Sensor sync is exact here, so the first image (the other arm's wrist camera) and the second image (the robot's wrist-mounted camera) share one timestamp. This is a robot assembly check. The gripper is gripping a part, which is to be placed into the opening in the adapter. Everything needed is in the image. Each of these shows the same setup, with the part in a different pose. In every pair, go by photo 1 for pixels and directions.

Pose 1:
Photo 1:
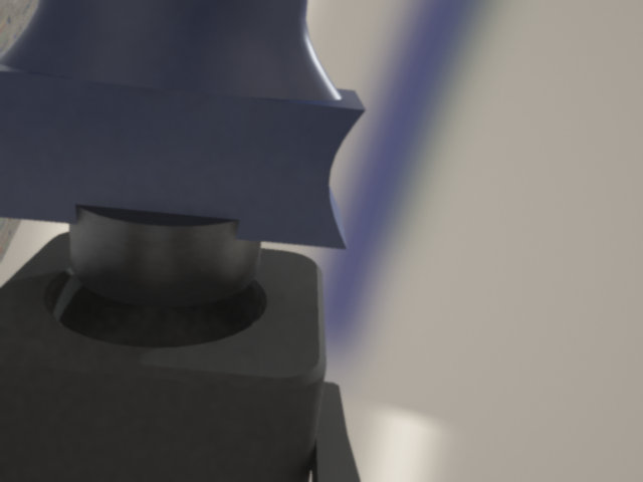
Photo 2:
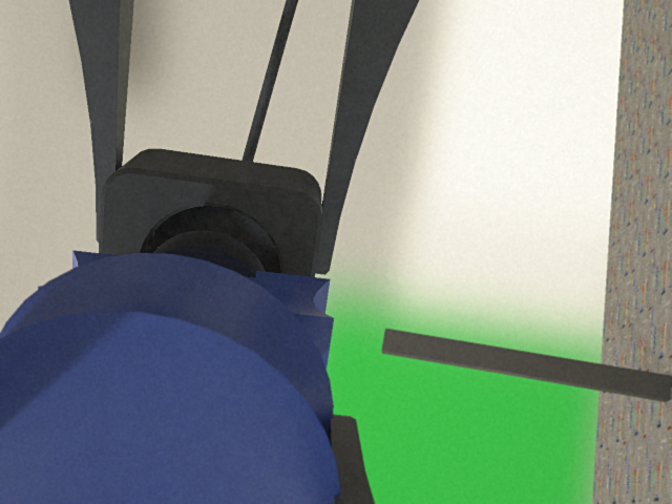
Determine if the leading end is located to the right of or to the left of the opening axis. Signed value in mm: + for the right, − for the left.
1.0

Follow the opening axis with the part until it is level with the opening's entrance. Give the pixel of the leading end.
x=166, y=286

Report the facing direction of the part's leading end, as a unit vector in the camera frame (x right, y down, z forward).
[-0.11, 0.93, 0.35]

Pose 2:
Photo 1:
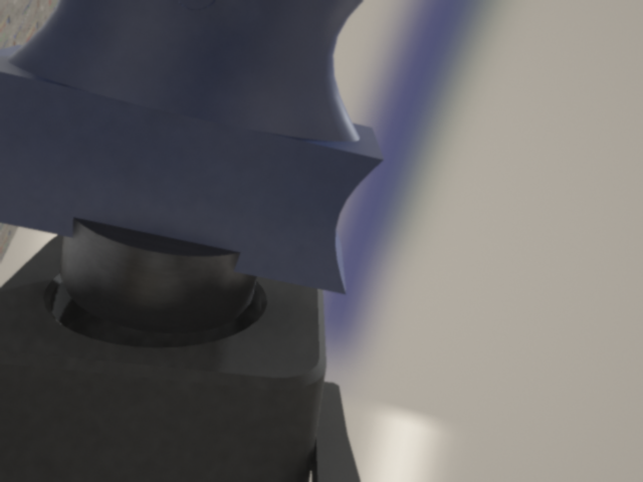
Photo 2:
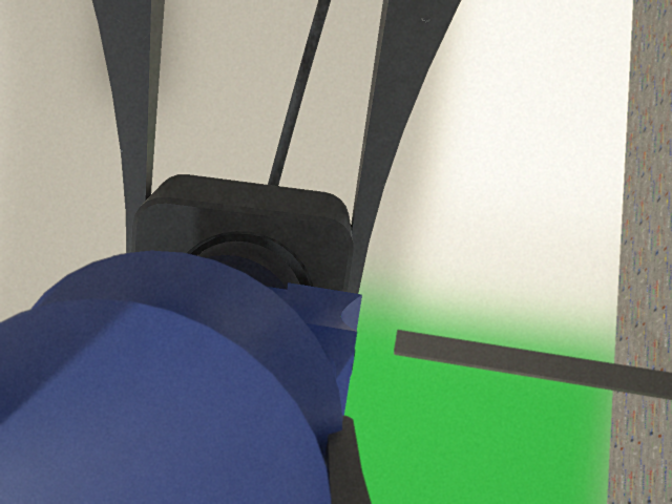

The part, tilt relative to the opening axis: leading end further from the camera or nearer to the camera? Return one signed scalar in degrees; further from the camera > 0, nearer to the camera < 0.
3

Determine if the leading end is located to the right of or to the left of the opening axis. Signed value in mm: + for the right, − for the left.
-0.2

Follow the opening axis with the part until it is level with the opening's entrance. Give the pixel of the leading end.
x=158, y=295

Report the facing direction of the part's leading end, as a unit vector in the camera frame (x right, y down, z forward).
[-0.23, 0.90, 0.37]

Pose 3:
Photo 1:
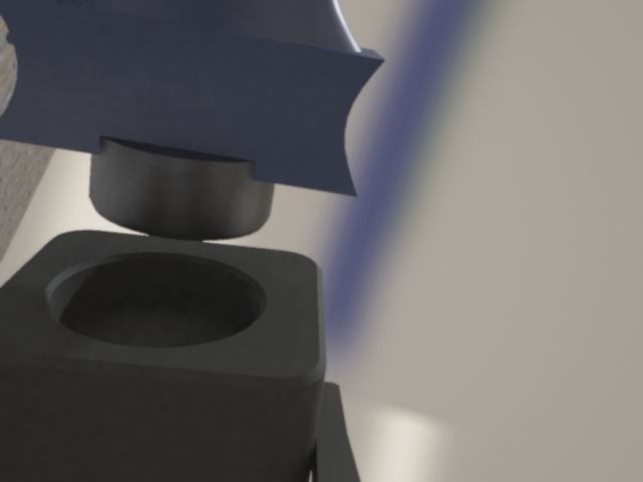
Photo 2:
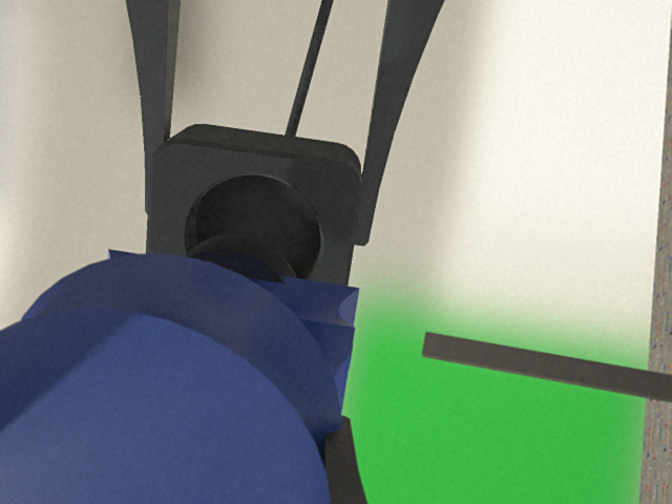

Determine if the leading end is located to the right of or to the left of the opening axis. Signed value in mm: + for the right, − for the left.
2.9

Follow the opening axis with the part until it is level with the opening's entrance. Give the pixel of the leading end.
x=178, y=271

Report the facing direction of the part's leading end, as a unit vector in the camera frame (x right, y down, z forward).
[-0.17, 0.92, 0.34]

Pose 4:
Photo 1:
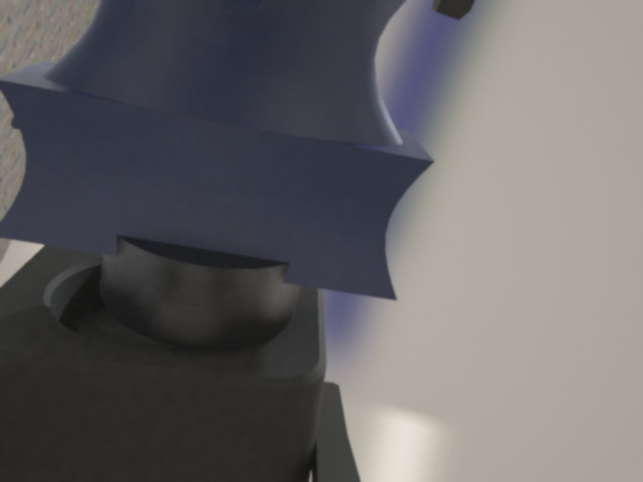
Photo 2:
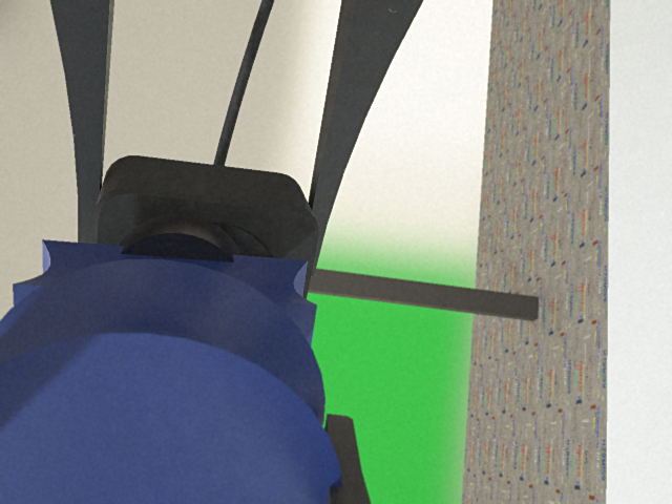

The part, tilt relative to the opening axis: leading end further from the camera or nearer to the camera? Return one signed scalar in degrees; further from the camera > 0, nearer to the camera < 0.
1

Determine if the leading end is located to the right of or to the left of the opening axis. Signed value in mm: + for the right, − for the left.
6.5

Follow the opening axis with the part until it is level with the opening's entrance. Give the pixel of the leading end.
x=199, y=309

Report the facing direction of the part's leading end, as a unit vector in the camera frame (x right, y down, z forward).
[-0.20, 0.92, 0.34]

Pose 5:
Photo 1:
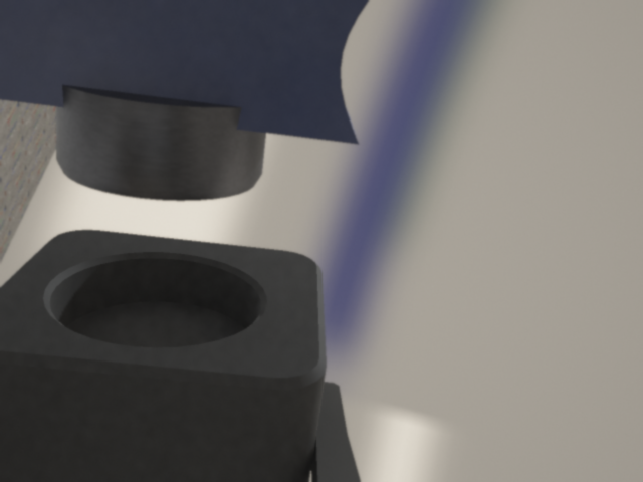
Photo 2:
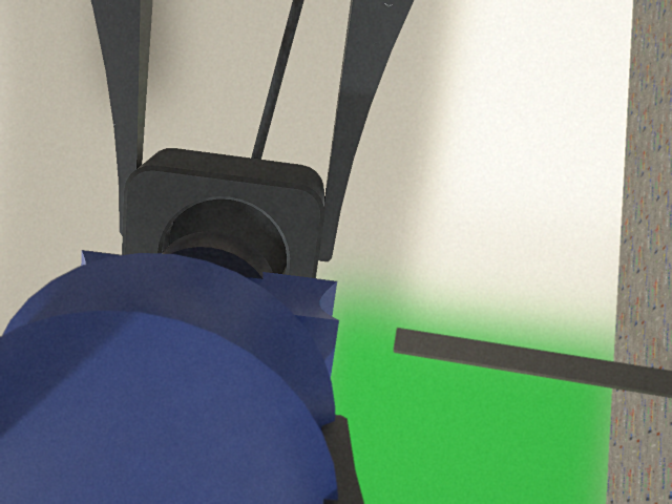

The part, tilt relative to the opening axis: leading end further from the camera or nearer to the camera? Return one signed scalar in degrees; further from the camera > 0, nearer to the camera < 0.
0

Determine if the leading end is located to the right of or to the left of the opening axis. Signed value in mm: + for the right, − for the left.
-0.4

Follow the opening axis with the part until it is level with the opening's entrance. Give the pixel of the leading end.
x=157, y=292

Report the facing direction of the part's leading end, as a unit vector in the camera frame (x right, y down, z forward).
[-0.13, 0.93, 0.34]

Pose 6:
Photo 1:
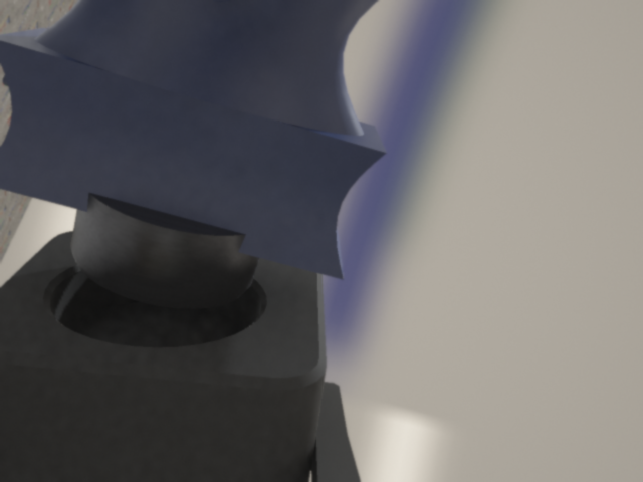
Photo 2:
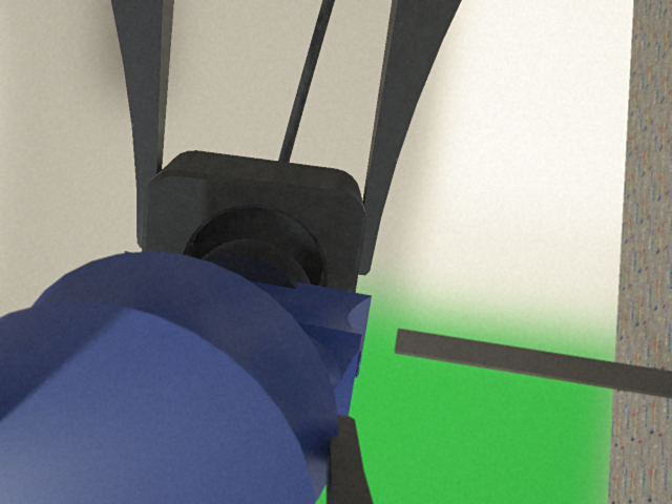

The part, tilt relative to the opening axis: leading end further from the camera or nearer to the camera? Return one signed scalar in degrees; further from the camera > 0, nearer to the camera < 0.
2

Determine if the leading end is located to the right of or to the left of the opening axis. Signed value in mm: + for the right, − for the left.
0.5

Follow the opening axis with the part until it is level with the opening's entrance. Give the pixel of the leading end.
x=163, y=281

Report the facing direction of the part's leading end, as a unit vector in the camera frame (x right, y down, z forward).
[-0.28, 0.90, 0.34]
